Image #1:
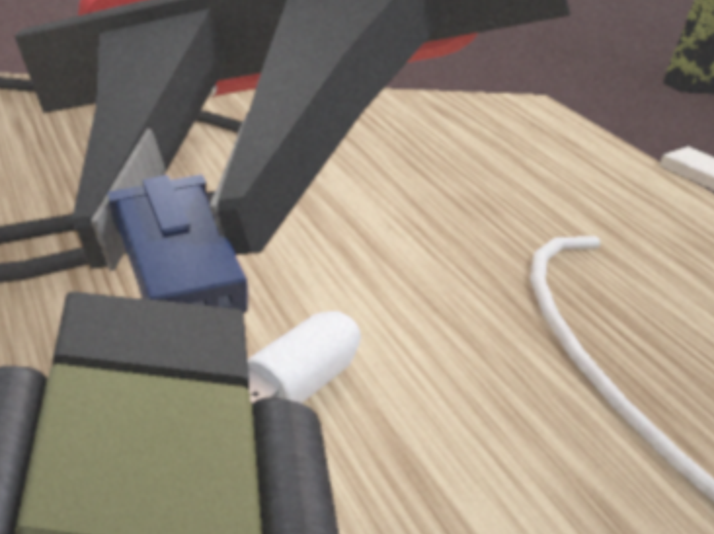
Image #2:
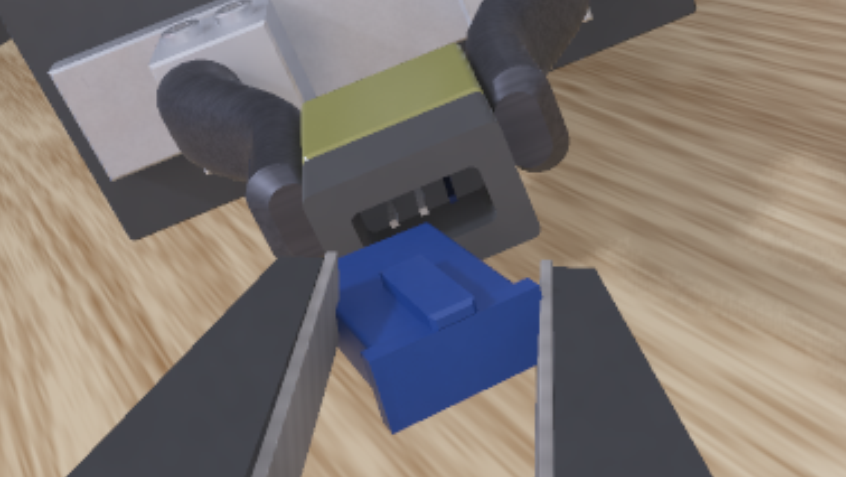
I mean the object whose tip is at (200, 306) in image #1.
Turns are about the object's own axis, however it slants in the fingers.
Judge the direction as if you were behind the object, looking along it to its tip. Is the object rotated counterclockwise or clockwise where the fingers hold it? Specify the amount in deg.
18° counterclockwise

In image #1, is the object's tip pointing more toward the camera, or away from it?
toward

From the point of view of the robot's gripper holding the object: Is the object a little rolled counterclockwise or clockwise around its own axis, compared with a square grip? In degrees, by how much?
18° counterclockwise
